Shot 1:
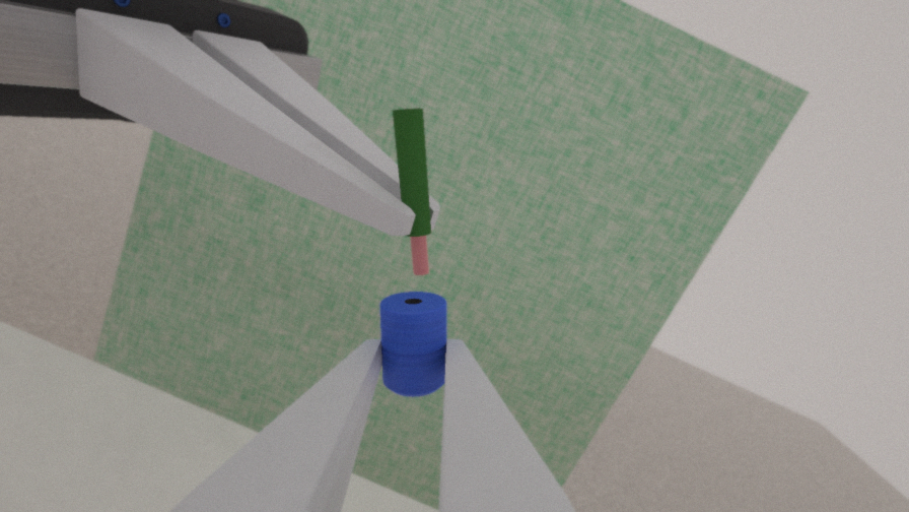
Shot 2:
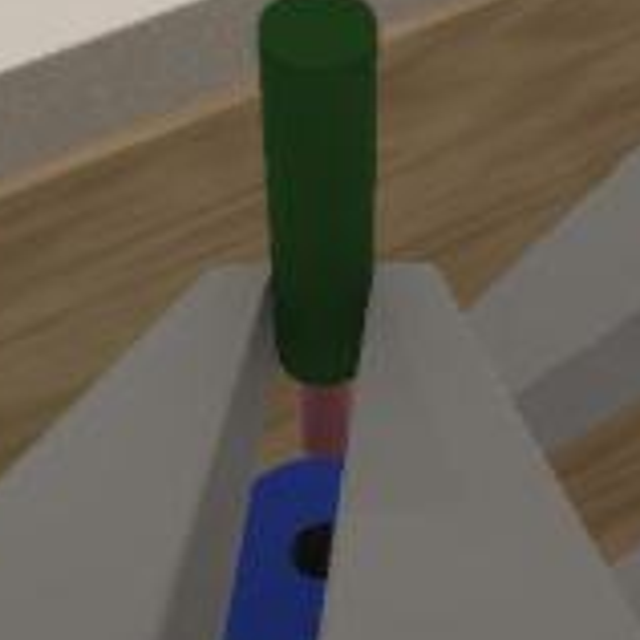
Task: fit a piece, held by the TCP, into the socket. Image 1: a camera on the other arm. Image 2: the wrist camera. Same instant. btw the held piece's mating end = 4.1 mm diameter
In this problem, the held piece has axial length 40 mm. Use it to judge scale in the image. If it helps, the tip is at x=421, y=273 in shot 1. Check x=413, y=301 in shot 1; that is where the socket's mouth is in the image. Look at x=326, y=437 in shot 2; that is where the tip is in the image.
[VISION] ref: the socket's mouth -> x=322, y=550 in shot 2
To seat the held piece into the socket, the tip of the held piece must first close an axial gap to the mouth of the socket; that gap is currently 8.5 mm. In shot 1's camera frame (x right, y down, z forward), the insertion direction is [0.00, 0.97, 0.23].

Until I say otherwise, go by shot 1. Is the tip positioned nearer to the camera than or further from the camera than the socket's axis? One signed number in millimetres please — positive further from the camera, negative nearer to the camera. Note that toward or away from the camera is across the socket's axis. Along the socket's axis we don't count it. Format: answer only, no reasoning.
-2.8
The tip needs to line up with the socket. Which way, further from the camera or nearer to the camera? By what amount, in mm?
2.8 mm further
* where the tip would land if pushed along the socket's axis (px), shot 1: x=421, y=304
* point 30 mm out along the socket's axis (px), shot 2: x=293, y=266
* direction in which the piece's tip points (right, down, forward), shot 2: [-0.03, 0.79, 0.61]
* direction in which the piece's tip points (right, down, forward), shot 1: [0.06, 0.97, 0.25]
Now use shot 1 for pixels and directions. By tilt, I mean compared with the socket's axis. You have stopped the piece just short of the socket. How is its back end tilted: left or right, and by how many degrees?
Left, 3.6°
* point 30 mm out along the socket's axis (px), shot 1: x=410, y=187
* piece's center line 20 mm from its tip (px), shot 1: x=414, y=195
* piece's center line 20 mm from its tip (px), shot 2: x=322, y=253
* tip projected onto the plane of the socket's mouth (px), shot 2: x=333, y=510
